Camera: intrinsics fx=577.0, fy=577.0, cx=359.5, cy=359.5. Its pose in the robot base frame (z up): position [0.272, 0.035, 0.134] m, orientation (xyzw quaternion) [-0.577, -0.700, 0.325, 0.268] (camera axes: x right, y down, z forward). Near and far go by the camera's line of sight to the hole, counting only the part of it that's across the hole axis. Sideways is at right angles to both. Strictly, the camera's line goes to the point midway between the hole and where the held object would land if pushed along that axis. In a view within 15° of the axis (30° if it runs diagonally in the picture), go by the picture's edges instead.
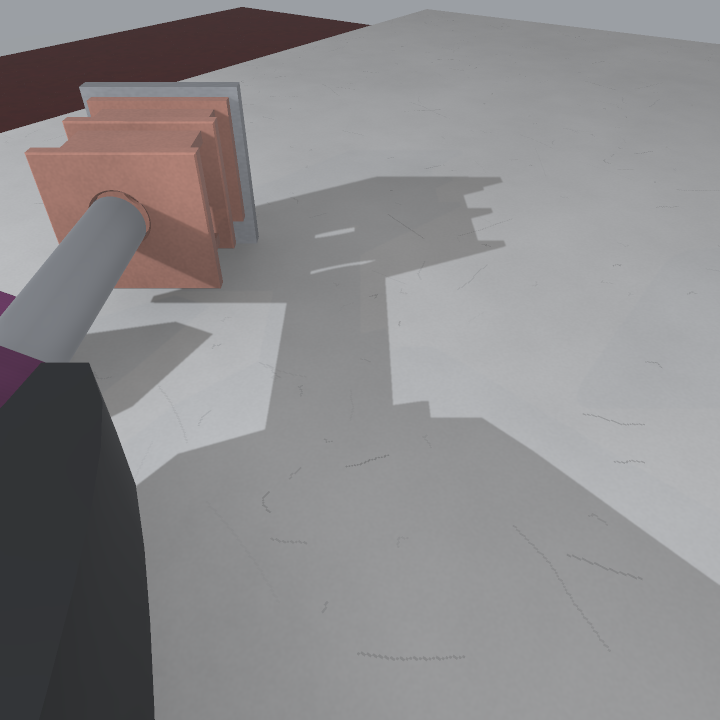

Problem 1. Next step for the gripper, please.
It's lined up and straight, so slide it straight in.
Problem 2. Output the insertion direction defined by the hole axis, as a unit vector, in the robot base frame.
[-0.98, -0.19, 0.00]
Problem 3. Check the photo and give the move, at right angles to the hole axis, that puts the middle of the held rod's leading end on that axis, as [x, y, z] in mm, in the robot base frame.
[0.0, -0.1, 0.0]
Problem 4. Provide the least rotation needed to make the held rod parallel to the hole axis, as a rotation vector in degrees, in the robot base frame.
[0, 0, 0]
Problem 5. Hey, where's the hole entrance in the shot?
(119, 219)
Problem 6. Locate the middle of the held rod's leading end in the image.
(120, 219)
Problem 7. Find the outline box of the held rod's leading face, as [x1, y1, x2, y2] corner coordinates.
[99, 200, 140, 237]
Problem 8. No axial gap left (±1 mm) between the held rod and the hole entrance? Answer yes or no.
yes
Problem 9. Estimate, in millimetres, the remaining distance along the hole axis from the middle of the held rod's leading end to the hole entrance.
0.2 mm
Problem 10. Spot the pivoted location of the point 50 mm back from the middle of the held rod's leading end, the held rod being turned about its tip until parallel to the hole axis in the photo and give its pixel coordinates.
(21, 361)
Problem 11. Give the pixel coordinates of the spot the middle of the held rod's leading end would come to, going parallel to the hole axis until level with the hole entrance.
(120, 218)
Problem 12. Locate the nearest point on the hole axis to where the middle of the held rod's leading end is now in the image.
(119, 219)
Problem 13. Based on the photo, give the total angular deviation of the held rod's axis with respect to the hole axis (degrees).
0.1°
